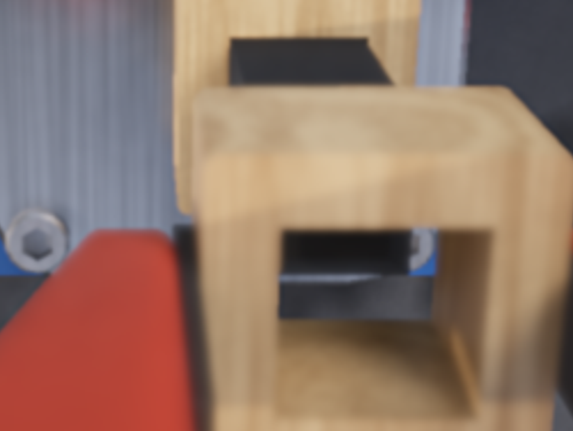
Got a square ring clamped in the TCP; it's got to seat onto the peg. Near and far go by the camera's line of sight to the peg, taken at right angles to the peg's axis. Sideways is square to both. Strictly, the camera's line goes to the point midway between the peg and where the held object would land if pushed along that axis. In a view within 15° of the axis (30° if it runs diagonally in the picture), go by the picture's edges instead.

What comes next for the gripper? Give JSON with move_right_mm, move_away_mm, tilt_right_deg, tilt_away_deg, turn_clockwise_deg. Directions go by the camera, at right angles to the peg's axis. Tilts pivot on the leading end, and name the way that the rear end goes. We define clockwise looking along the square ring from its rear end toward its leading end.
{"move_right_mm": 0.0, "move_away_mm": 0.0, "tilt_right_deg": 0, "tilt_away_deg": 0, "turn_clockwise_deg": 0}
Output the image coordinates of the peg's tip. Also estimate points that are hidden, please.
[336, 209]
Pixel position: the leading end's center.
[346, 236]
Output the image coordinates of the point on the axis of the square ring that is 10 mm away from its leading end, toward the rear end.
[370, 296]
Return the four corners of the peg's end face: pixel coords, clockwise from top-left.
[283, 157], [394, 157], [388, 260], [280, 260]
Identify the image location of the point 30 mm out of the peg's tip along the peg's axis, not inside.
[414, 413]
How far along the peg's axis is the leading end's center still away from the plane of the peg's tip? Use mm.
5.1 mm
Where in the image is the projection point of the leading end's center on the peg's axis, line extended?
[346, 235]
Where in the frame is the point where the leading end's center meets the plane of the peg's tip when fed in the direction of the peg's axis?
[336, 210]
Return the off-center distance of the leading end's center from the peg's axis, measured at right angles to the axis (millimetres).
0.0 mm
